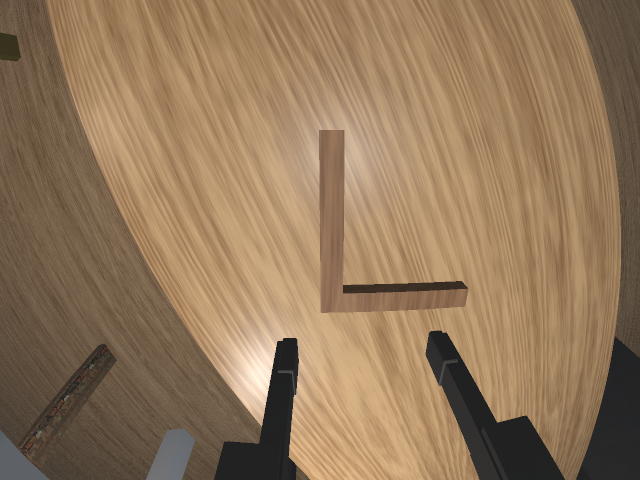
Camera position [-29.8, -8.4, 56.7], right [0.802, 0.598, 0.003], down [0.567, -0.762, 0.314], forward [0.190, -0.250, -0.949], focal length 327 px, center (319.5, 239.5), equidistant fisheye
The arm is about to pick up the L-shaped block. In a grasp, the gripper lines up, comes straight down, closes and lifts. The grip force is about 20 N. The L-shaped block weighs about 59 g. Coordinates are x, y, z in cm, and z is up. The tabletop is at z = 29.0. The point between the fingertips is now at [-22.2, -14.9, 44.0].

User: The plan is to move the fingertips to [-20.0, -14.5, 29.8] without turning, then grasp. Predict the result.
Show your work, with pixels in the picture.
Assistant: Open fingertips: [329, 260] and [400, 258]
Their height above the table: 0.8 cm
Way in: a finger hits the L-shaped block at [322, 257].
Answer: A finger hits the L-shaped block on the way in.

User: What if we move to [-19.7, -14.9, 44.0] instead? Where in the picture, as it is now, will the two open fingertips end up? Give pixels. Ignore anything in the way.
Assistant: [337, 372] and [456, 362]

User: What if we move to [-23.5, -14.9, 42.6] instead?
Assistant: [278, 321] and [402, 317]

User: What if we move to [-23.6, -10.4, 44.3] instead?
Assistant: [331, 270] and [474, 264]

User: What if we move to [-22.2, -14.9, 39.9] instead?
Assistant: [301, 308] and [408, 304]
